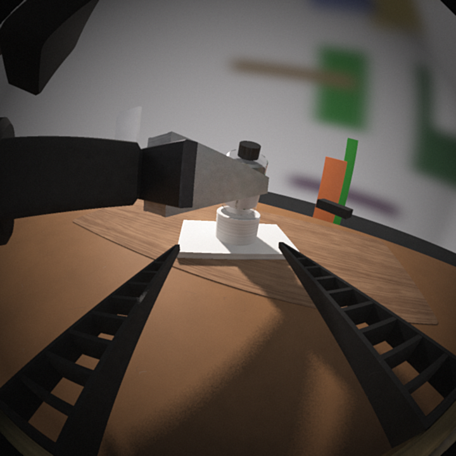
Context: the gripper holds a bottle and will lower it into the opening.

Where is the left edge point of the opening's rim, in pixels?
(220, 209)

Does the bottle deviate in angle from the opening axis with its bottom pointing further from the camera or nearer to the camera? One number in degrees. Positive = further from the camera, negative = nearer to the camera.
21

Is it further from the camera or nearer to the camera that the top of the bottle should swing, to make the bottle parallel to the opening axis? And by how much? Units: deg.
21 degrees further

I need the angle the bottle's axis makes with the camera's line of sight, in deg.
53

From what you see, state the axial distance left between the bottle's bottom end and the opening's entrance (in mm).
9

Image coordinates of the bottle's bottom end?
(238, 204)

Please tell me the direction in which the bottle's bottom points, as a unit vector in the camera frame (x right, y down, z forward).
[-0.13, 0.71, 0.70]

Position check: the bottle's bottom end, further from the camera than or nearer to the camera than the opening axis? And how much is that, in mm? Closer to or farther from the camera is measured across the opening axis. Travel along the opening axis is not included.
Unclear from this view: somewhere between 7 mm nearer and 8 mm further. I'd look again from closer, or from another side.

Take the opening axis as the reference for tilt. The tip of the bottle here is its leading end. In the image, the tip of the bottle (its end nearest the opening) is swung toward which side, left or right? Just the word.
left

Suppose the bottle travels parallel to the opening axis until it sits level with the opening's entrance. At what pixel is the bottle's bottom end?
(237, 212)

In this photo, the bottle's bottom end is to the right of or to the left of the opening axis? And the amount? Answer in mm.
1 mm left

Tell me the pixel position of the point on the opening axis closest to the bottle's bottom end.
(239, 204)
